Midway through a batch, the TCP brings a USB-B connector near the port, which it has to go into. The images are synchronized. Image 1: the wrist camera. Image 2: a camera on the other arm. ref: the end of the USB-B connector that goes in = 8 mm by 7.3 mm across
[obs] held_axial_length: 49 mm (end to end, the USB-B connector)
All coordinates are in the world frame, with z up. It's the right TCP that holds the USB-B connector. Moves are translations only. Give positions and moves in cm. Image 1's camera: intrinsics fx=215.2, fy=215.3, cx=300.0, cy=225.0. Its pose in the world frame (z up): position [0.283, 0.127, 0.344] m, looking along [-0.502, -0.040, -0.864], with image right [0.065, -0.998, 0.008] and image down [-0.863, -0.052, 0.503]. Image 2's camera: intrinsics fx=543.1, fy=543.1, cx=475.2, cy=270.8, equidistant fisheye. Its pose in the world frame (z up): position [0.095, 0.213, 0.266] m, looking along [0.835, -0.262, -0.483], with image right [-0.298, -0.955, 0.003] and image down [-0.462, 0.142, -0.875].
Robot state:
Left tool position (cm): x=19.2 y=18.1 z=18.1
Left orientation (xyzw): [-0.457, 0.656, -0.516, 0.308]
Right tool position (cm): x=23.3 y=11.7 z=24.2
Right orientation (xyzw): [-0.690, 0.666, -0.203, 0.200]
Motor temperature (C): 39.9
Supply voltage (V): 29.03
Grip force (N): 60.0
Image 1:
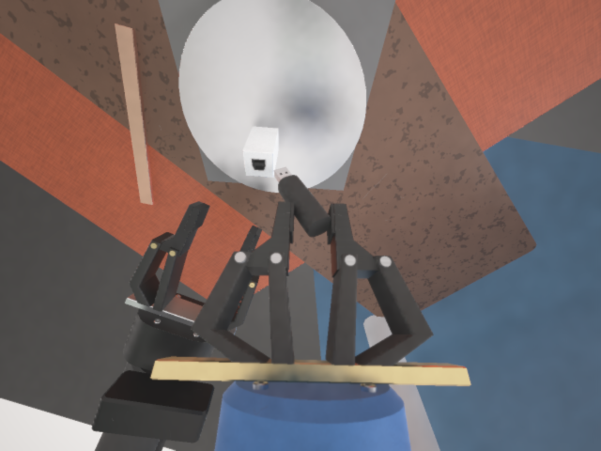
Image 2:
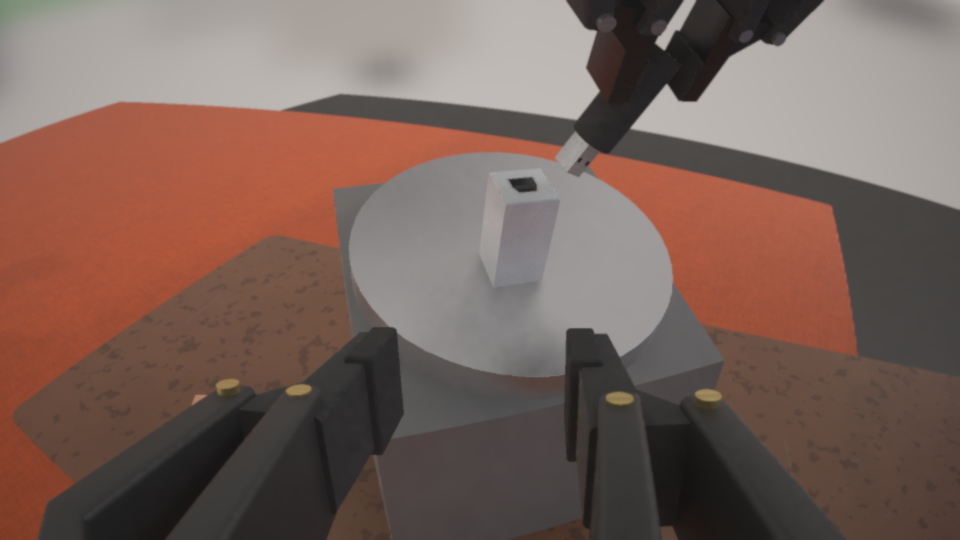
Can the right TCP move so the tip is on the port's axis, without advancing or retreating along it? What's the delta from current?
x=0.1 y=1.4 z=0.0
